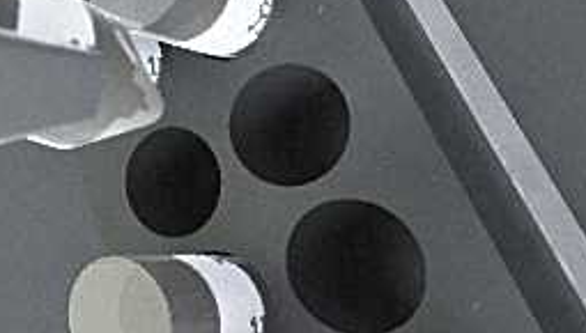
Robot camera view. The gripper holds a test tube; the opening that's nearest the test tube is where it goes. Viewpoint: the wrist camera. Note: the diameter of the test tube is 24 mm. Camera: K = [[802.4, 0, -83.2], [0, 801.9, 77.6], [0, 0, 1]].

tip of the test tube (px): (149, 108)
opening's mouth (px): (286, 124)
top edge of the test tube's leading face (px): (153, 92)
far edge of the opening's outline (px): (230, 114)
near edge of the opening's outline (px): (349, 135)
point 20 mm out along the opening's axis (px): (234, 114)
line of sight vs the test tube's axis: 37°
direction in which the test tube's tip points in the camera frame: [0.75, 0.26, 0.60]
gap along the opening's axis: 41.9 mm
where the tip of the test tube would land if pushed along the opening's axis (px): (268, 128)
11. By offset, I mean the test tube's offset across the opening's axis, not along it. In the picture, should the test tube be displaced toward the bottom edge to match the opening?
No
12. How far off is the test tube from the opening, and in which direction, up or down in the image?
1.5 mm down
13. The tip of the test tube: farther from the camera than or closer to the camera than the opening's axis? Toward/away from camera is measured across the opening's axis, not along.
farther
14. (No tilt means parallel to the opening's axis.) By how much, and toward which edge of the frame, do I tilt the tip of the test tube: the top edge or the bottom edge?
8° toward the top edge
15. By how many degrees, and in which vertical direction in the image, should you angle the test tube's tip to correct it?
8° up
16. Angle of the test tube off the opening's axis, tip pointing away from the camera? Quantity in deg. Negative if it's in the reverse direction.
0
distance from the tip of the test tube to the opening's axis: 3.8 mm
